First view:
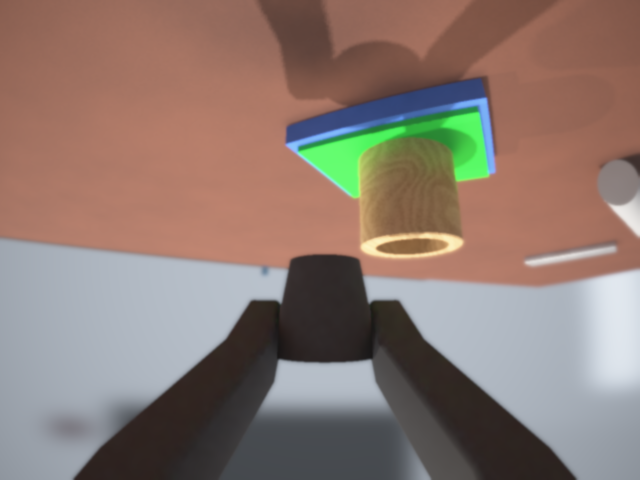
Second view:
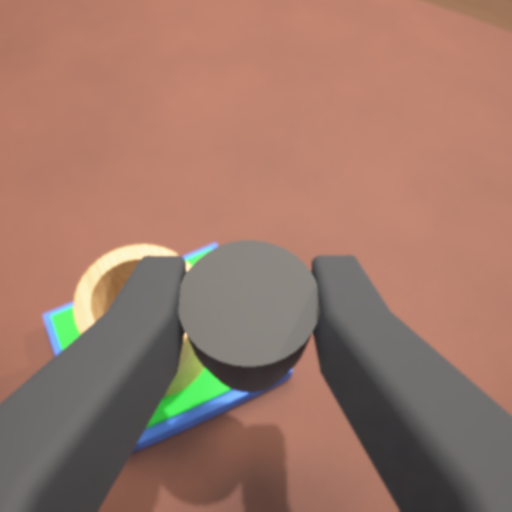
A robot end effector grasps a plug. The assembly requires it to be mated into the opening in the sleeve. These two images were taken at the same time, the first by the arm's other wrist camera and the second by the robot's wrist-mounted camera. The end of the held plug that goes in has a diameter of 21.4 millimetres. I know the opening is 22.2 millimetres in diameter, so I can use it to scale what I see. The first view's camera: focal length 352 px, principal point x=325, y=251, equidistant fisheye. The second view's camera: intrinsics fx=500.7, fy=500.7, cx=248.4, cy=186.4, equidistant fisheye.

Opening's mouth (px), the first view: x=412, y=247
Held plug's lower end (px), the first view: x=325, y=261
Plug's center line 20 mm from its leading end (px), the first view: x=325, y=344
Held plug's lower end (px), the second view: x=248, y=352
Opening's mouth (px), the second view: x=136, y=299
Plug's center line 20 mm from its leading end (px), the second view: x=248, y=308
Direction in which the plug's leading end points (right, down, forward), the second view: [0.00, 0.64, 0.76]
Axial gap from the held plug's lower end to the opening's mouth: 7.0 mm
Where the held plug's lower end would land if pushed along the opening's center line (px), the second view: x=248, y=364
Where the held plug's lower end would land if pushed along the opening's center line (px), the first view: x=325, y=233
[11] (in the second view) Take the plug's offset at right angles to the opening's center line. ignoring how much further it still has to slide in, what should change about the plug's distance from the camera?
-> make it farther
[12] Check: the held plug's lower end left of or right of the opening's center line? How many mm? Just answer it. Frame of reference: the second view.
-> Right, 20.5 mm
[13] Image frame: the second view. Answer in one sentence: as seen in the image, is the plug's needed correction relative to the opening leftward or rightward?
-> Its needed correction is leftward.
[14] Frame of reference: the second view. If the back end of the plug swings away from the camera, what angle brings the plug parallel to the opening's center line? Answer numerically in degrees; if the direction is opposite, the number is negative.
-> 0
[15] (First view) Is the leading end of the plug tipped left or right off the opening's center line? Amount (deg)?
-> 0 deg
